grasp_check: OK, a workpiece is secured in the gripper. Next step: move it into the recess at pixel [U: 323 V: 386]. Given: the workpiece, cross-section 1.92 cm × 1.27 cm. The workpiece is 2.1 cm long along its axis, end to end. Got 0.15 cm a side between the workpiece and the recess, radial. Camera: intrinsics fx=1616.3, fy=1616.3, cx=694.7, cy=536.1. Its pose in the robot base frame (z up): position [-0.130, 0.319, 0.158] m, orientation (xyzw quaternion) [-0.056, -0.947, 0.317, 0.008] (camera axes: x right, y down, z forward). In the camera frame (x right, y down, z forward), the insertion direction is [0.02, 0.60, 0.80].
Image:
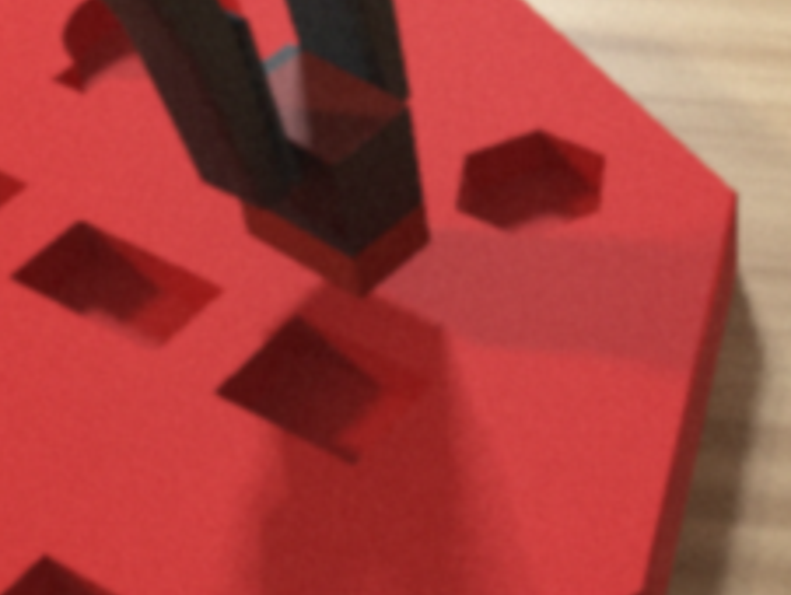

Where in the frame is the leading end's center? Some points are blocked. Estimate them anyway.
(339, 239)
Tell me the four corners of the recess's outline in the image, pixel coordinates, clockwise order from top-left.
(211, 392), (296, 313), (436, 380), (353, 466)
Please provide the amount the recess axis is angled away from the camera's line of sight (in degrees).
44
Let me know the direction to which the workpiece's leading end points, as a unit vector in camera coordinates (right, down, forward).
[-0.02, 0.60, 0.80]
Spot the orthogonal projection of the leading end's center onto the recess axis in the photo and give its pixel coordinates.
(312, 349)
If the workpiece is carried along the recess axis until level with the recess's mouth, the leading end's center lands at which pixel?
(349, 277)
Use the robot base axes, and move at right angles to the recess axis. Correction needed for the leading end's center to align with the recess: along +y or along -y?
+y
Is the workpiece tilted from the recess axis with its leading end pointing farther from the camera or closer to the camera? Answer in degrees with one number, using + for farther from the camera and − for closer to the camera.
+1
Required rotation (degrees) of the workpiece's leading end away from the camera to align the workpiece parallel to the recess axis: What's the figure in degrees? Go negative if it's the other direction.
-1
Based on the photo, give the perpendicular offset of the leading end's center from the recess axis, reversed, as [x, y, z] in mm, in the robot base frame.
[2.8, 18.6, 0.0]
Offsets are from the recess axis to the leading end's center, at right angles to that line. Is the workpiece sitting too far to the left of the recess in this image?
No
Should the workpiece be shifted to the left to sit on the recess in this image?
Yes
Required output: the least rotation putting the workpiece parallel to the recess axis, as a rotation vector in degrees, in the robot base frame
[1, 2, 0]
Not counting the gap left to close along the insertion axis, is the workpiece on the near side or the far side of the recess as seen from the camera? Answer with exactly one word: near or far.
far
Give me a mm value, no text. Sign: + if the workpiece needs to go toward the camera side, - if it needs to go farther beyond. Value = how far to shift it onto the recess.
17.6
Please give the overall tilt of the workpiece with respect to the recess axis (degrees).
2
